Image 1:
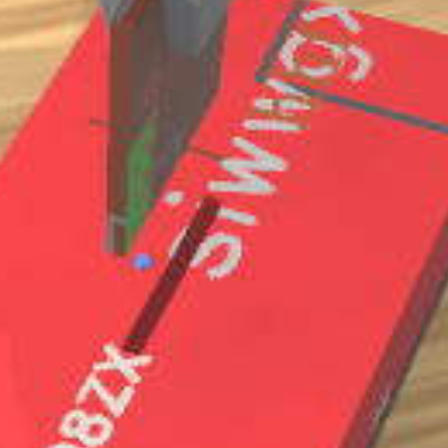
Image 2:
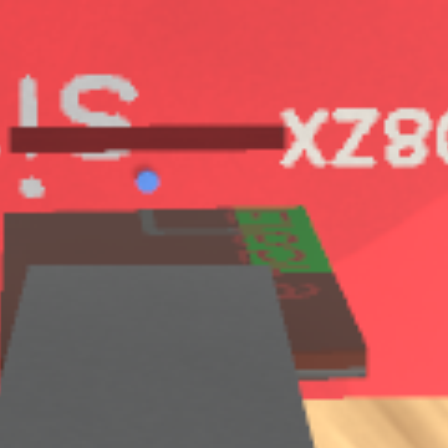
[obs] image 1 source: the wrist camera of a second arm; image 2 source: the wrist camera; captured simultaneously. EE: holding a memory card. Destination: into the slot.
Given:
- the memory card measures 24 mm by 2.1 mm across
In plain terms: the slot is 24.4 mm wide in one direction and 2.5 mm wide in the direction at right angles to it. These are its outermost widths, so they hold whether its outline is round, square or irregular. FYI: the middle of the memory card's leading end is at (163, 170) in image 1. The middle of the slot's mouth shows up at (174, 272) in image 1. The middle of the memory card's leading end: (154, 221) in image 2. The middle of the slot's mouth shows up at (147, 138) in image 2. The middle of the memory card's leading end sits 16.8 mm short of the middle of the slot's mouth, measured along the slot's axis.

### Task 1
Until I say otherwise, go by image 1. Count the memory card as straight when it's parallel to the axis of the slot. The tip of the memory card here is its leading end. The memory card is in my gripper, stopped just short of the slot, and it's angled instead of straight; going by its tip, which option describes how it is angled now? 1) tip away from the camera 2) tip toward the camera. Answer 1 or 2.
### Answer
1
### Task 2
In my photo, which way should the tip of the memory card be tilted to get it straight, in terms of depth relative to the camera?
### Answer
Toward the camera
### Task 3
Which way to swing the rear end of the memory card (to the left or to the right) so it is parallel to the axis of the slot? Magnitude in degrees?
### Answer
left, 7°
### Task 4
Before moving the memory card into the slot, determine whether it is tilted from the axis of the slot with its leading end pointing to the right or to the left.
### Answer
left
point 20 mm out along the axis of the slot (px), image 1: (160, 147)
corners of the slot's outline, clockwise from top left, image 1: (206, 194), (225, 200), (139, 356), (119, 349)
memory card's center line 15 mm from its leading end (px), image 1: (171, 69)
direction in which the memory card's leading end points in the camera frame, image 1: [-0.07, 0.37, 0.93]
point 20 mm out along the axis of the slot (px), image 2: (155, 241)
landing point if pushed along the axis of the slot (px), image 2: (148, 137)
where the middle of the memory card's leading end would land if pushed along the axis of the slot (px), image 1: (175, 273)
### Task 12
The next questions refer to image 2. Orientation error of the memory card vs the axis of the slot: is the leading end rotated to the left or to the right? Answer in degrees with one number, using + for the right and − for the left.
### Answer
-2
